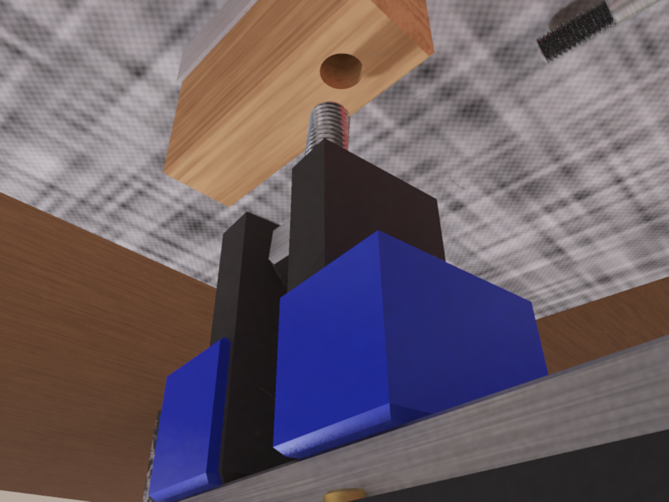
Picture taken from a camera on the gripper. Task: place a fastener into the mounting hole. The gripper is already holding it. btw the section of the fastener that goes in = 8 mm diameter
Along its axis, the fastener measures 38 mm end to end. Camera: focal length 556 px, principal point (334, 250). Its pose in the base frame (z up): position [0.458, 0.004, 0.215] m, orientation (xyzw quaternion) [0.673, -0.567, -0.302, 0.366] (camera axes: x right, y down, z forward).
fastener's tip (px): (330, 117)
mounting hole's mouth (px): (341, 71)
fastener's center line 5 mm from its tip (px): (328, 133)
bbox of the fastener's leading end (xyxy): [310, 100, 349, 132]
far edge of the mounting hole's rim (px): (341, 89)
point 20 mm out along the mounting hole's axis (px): (343, 148)
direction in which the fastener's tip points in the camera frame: [0.05, -0.77, 0.64]
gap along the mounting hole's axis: 6.8 mm
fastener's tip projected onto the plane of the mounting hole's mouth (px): (329, 93)

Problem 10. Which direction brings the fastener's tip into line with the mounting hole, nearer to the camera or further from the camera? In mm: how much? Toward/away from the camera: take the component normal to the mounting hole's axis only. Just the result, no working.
nearer, 5.2 mm

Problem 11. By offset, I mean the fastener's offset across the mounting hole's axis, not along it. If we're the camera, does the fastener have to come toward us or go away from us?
toward us

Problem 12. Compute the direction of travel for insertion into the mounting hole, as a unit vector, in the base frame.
[0.00, 0.00, -1.00]

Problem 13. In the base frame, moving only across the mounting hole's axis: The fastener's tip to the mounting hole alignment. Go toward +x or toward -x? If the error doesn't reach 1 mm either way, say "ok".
+x

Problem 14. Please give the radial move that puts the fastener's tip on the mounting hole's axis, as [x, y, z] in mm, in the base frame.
[5.6, -1.3, 0.0]

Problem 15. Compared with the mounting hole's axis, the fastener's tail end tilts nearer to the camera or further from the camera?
nearer

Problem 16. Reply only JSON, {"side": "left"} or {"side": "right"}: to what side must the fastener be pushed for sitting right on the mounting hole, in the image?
{"side": "right"}

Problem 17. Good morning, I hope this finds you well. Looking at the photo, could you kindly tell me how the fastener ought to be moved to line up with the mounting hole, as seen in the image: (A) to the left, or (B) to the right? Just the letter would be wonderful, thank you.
B

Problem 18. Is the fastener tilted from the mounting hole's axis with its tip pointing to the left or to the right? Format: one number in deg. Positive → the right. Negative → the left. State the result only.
3
